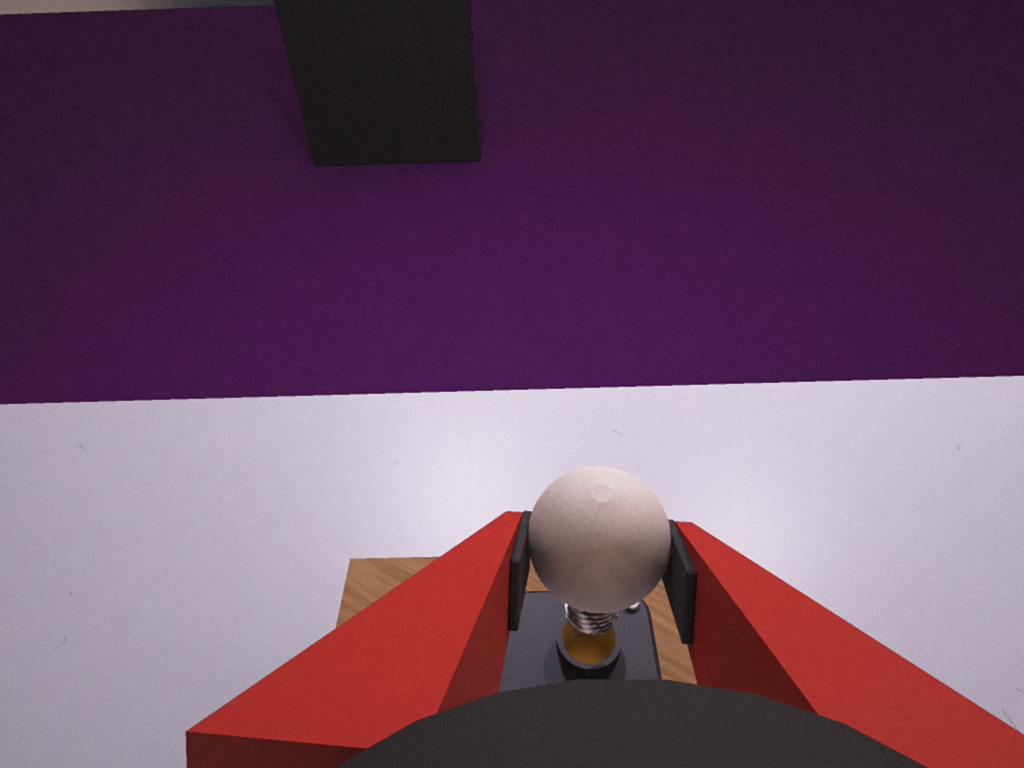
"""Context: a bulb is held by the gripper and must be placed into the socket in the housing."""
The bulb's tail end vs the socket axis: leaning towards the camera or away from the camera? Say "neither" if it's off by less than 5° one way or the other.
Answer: neither
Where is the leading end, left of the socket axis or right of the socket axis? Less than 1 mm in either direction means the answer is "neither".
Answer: neither
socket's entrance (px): (589, 637)
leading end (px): (591, 611)
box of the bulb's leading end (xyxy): [565, 588, 617, 635]
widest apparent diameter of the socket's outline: 55 px
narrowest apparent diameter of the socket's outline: 50 px
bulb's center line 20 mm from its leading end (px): (595, 568)
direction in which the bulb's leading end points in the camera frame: [0.03, 0.74, 0.67]
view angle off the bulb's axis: 29°
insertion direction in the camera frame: [0.03, 0.74, 0.67]
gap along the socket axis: 14.2 mm
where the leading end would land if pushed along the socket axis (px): (589, 637)
